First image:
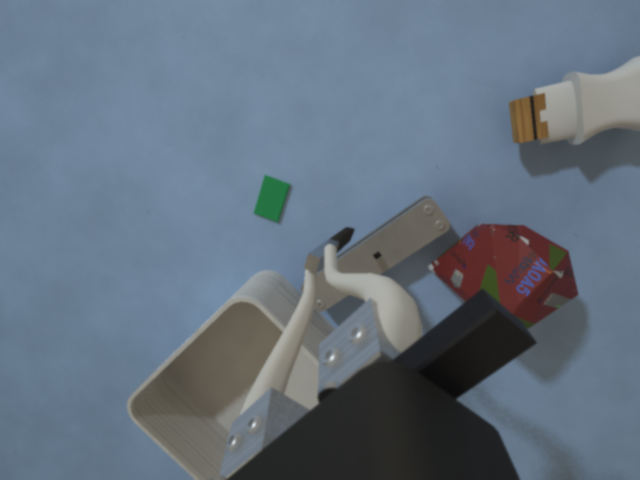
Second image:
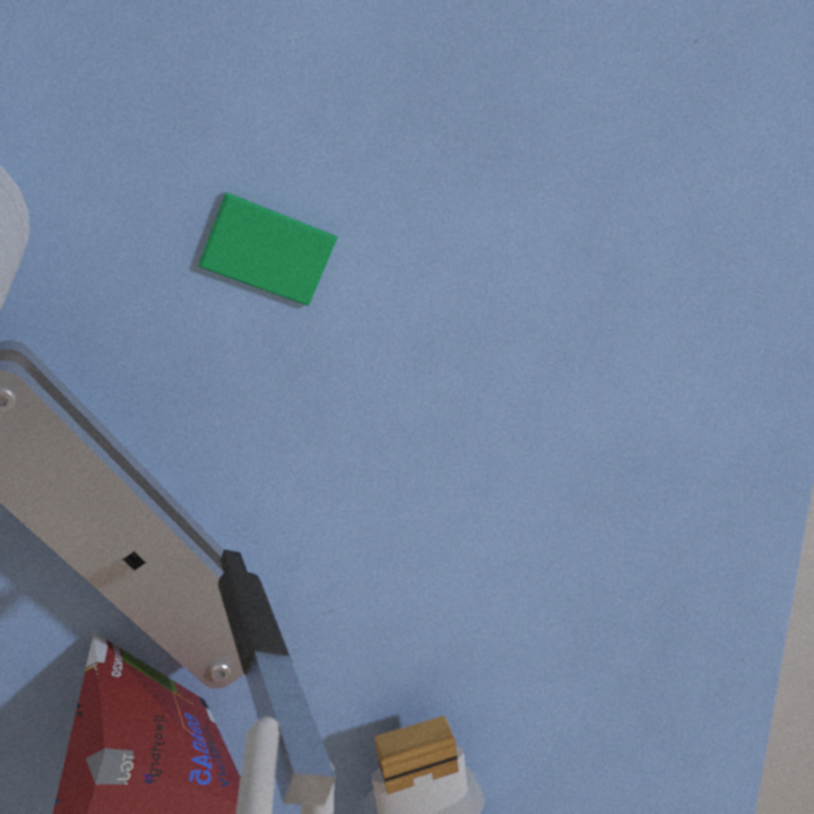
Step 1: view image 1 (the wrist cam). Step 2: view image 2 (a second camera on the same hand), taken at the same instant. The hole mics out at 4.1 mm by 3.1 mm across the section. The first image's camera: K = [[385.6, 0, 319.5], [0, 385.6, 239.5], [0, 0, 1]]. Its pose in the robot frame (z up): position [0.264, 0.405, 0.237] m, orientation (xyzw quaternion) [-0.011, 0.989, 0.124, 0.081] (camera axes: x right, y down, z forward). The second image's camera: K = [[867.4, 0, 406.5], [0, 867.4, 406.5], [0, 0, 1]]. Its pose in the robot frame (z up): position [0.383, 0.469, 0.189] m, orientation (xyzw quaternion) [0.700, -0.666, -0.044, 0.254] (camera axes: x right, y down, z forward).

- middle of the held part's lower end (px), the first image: (351, 231)
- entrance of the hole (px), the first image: (377, 255)
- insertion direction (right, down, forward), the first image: [0.16, -0.24, 0.96]
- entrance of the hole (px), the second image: (134, 561)
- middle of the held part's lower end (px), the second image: (230, 555)
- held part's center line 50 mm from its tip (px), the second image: (280, 702)
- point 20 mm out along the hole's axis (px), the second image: (134, 616)
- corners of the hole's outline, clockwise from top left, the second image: (122, 559), (134, 551), (145, 562), (134, 570)
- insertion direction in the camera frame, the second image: [-0.28, -0.41, 0.87]
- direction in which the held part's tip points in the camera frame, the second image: [-0.34, -0.30, 0.89]
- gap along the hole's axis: 20.6 mm
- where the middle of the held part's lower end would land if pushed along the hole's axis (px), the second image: (220, 504)
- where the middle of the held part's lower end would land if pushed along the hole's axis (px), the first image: (354, 223)

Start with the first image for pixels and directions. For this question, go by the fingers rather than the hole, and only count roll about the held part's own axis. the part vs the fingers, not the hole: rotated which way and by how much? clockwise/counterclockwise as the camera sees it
counterclockwise, 25°

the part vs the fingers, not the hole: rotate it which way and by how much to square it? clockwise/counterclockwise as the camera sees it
clockwise, 25°

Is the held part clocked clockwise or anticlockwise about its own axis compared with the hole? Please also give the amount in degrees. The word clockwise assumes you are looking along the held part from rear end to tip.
anticlockwise, 35°

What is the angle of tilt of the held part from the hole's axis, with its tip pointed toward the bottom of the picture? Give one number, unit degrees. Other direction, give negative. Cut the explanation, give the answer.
3

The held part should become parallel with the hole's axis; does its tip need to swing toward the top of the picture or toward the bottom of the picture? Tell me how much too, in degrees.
up, 3°

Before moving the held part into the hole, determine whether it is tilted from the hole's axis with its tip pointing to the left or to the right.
right

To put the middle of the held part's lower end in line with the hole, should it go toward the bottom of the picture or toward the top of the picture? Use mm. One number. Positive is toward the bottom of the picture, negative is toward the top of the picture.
18.9
